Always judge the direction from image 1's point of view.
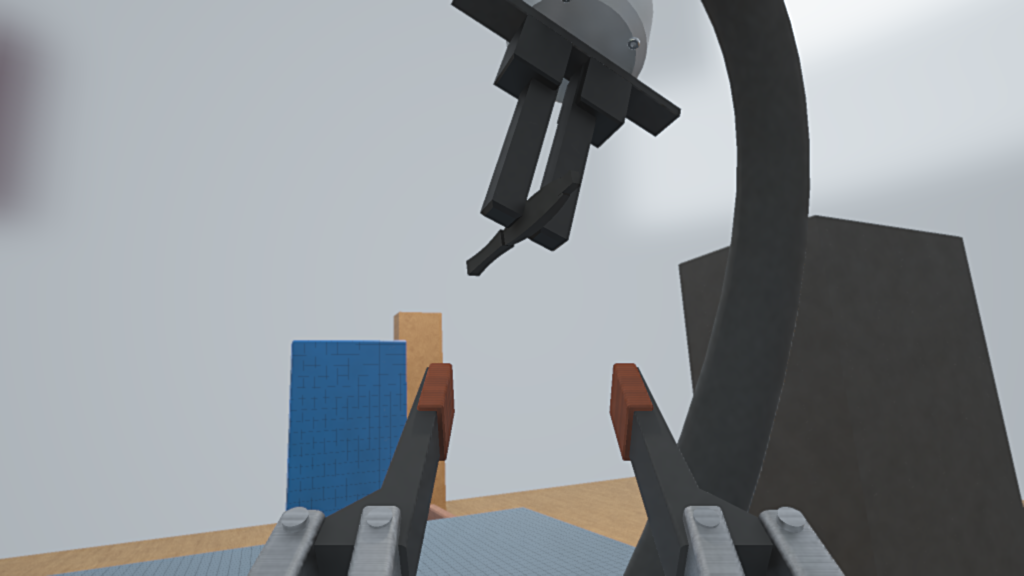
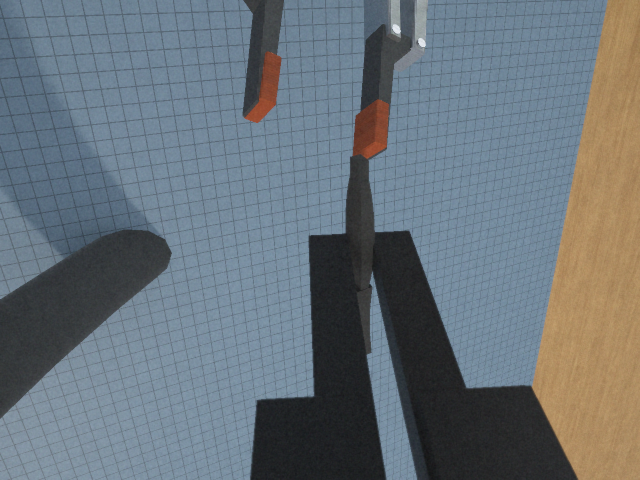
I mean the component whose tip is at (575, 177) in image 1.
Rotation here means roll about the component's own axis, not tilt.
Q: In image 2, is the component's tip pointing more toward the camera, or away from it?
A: Toward

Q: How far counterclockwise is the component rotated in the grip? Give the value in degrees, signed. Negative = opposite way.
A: +22.9
